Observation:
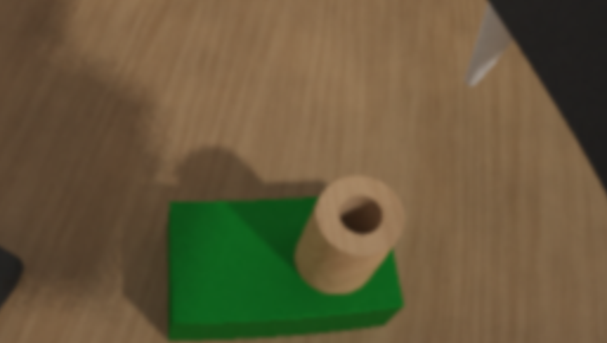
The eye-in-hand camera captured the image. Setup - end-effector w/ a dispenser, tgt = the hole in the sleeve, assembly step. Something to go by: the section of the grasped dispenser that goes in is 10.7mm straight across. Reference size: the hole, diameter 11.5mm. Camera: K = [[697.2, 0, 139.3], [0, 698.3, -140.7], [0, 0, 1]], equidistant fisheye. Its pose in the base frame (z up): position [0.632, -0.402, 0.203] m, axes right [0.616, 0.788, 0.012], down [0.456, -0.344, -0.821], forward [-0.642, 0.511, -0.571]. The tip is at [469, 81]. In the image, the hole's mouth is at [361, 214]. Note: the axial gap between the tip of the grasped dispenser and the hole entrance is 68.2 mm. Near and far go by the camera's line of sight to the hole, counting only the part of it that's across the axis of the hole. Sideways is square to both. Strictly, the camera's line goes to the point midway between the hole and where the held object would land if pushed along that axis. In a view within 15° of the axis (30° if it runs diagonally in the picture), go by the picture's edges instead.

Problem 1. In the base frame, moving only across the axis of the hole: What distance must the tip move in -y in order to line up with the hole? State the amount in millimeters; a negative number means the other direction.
-6.5
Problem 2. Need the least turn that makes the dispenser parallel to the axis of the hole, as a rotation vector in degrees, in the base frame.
[9, 0, 0]
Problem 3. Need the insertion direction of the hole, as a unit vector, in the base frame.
[0.00, 0.00, -1.00]
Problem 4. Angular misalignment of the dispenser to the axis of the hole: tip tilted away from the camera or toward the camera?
toward
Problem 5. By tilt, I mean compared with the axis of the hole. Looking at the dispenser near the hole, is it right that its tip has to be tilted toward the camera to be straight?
No
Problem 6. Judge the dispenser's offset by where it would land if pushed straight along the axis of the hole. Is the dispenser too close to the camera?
Yes.
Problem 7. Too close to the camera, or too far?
Too close.
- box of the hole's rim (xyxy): [338, 194, 383, 235]
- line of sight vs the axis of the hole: 31°
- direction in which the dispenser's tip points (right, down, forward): [-0.14, 0.87, 0.48]
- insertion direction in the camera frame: [-0.01, 0.82, 0.57]
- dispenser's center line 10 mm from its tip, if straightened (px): [490, 42]
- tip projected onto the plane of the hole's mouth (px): [366, 250]
